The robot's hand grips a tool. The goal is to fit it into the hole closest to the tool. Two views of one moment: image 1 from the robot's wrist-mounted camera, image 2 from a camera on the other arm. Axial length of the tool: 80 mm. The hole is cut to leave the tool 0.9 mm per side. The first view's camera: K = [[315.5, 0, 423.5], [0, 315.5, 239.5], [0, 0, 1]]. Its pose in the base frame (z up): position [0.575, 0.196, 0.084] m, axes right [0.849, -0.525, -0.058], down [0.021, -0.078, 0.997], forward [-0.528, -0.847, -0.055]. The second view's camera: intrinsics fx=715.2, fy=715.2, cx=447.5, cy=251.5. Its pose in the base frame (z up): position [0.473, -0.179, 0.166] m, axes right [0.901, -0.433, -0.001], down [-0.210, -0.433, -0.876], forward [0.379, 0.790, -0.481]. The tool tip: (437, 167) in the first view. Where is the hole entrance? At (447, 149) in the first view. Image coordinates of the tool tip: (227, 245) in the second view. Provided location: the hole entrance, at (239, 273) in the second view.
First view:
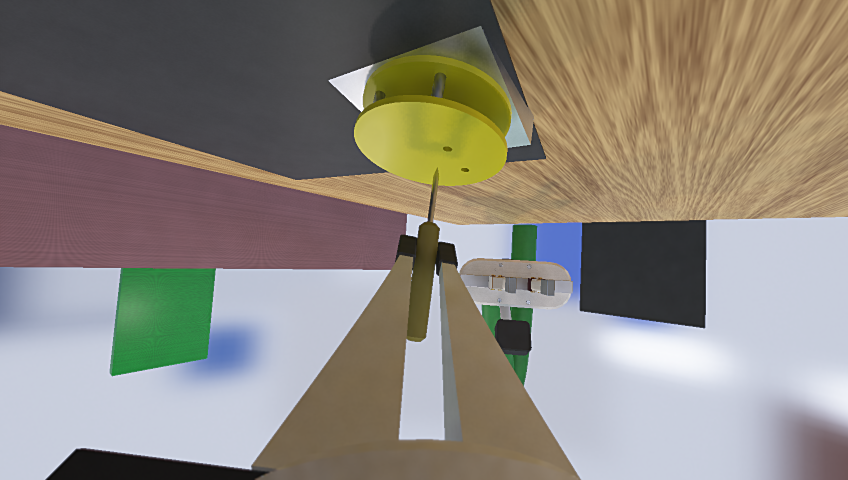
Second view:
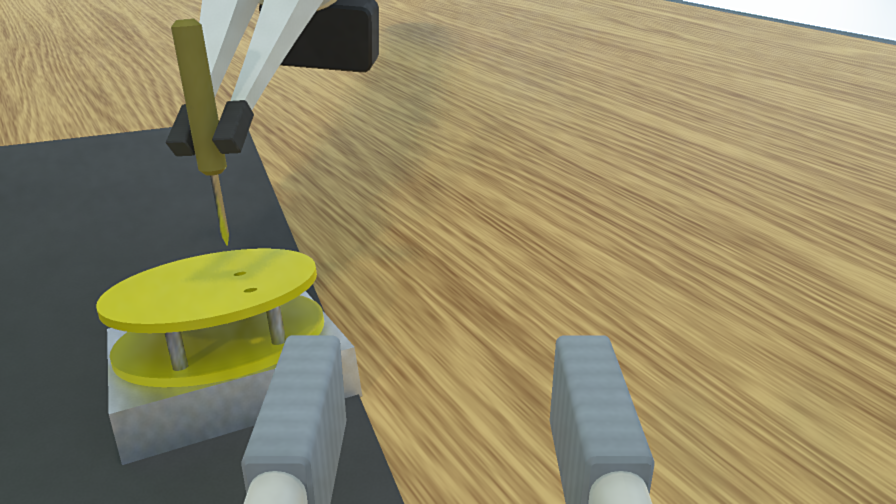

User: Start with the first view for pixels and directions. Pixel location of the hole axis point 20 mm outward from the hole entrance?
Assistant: (441, 186)

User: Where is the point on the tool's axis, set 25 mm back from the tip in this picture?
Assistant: (430, 218)

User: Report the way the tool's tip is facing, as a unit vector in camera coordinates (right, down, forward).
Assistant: [0.13, -0.97, 0.18]

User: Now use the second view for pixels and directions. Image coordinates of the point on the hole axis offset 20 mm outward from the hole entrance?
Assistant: (230, 222)

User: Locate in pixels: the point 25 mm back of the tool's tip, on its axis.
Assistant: (215, 180)

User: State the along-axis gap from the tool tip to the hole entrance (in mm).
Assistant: 11.1

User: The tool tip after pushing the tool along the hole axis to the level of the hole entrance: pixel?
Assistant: (232, 273)

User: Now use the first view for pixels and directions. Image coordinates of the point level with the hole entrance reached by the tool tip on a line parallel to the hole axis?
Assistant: (441, 147)

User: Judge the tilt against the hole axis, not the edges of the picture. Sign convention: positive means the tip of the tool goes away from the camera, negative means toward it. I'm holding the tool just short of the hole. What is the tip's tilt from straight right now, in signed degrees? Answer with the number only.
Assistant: -3

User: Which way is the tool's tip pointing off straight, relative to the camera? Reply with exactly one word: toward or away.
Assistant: toward

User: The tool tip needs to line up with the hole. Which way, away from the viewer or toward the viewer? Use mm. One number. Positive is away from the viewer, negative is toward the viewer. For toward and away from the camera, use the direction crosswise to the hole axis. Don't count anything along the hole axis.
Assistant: 0.8

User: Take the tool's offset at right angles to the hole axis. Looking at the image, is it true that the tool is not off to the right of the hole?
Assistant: Yes

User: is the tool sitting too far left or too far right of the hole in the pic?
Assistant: too far left

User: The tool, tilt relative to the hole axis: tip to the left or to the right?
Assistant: Left

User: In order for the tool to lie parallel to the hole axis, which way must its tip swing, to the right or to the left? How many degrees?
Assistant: 2° right

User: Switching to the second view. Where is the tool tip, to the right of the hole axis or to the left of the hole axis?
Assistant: Left

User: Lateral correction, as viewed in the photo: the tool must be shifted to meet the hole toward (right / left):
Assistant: Right

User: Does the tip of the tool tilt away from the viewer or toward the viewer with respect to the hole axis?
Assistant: Away
